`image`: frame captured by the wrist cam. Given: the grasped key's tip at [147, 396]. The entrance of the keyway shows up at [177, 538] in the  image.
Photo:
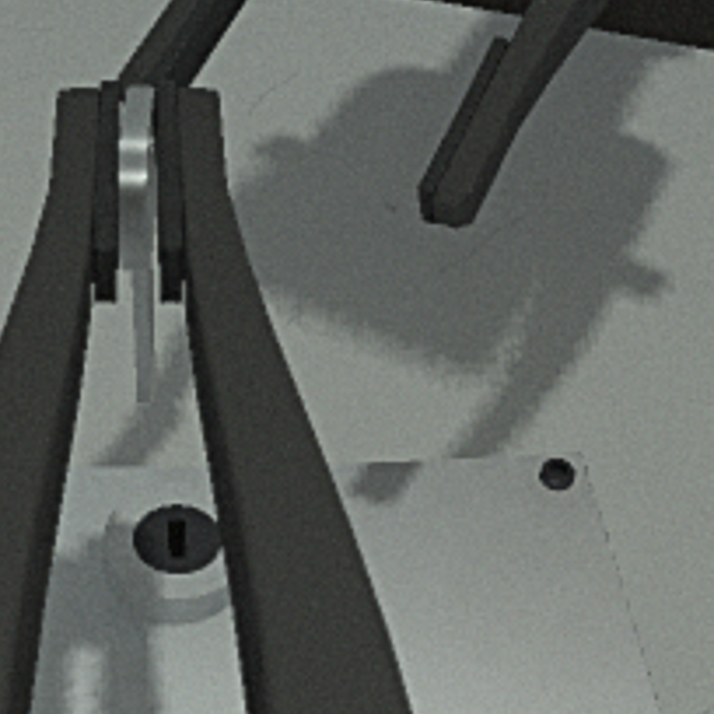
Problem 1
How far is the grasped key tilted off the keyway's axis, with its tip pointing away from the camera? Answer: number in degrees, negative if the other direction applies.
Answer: 5
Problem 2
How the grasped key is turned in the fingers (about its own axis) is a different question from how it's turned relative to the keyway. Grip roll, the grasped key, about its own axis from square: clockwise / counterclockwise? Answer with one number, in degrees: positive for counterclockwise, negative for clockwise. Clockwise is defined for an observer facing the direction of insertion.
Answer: -5
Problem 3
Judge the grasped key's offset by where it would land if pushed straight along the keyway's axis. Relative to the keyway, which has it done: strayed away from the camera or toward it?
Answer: away
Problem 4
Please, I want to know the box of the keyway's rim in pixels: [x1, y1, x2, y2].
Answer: [168, 519, 186, 559]
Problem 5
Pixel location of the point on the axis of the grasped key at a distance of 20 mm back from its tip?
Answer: [143, 290]
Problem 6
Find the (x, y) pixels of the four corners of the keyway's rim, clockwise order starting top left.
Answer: [168, 519], [185, 519], [186, 559], [169, 559]
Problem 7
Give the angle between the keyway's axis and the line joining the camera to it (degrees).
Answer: 38
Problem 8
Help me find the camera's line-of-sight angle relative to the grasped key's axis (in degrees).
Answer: 39
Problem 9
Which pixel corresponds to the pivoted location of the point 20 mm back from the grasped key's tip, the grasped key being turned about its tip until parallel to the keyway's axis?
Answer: [147, 279]
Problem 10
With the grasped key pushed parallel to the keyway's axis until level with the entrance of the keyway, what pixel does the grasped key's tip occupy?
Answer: [146, 523]
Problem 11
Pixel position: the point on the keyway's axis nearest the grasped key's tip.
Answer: [181, 412]
